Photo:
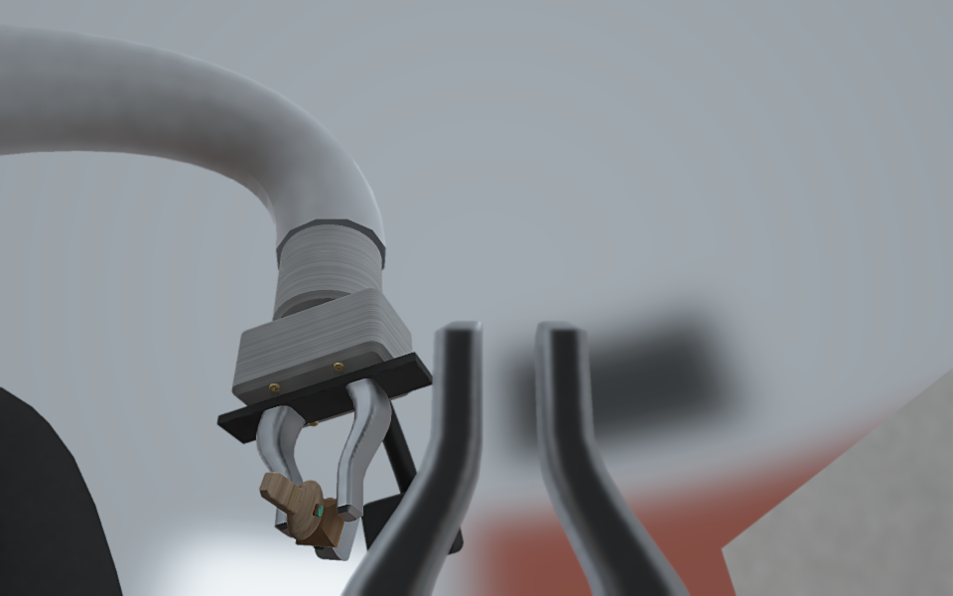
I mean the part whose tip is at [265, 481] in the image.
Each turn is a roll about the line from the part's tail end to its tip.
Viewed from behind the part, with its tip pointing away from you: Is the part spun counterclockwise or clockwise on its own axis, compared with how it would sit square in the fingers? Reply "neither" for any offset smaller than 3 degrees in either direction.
counterclockwise
